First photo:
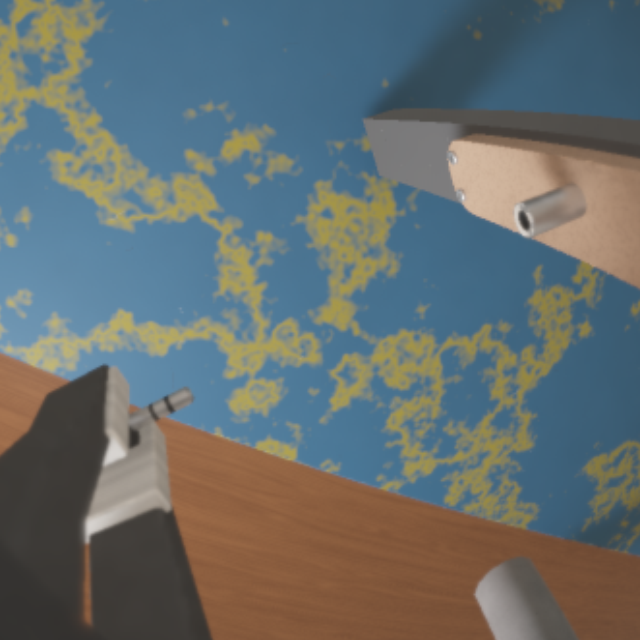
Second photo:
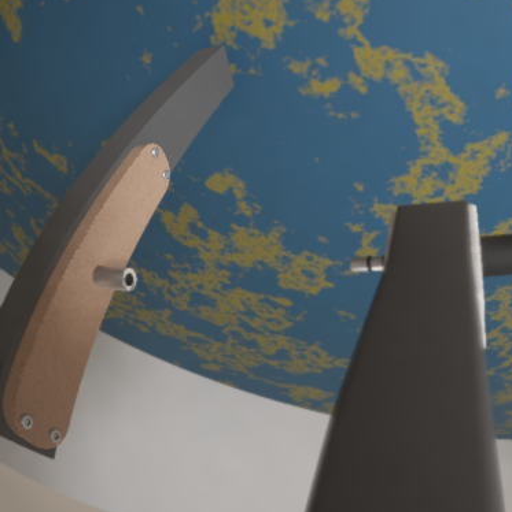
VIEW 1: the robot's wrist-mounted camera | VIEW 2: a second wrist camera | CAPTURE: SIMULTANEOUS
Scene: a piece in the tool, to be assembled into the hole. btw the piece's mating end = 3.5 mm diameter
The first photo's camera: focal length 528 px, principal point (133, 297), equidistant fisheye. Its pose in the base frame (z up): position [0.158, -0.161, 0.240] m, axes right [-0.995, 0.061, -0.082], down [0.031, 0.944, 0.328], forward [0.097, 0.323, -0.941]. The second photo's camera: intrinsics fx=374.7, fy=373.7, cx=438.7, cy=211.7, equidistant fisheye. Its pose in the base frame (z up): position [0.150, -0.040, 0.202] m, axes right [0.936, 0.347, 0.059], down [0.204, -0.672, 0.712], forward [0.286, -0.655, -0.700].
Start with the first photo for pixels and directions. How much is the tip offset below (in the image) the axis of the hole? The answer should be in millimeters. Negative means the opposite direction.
9.4
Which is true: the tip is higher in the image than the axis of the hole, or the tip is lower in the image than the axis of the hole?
Lower
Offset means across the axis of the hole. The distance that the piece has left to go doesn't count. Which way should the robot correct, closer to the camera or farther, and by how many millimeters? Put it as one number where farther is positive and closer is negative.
-4.6 mm
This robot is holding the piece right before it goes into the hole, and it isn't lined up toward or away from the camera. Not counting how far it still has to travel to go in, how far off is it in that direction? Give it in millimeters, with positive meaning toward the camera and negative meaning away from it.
-4.6 mm
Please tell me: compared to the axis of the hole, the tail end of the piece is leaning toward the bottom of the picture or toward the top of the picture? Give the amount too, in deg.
Down, 9.7°
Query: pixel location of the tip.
(191, 393)
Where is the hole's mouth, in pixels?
(524, 220)
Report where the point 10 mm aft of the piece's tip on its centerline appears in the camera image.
(146, 415)
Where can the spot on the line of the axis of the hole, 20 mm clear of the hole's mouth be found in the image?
(443, 251)
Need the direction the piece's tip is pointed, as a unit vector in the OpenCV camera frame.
[0.86, -0.48, -0.17]
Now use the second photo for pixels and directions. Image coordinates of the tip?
(351, 264)
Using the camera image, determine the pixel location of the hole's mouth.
(129, 279)
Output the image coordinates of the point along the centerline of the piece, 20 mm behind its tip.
(438, 259)
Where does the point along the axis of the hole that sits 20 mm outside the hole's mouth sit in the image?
(176, 283)
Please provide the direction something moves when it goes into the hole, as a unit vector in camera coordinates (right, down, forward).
[-1.00, 0.02, -0.07]
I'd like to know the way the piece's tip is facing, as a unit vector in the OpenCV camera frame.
[-0.99, 0.08, 0.09]
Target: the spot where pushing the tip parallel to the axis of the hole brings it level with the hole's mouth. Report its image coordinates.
(111, 257)
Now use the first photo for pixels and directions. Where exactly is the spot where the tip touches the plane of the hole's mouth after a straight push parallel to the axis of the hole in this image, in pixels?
(529, 269)
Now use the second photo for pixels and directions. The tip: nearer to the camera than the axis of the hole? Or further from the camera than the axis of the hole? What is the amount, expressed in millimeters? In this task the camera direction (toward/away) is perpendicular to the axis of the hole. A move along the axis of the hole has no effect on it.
Nearer, 8.6 mm
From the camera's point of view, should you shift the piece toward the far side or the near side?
The far side
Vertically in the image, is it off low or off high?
High
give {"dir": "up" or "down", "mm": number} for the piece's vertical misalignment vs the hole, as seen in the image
{"dir": "up", "mm": 6.0}
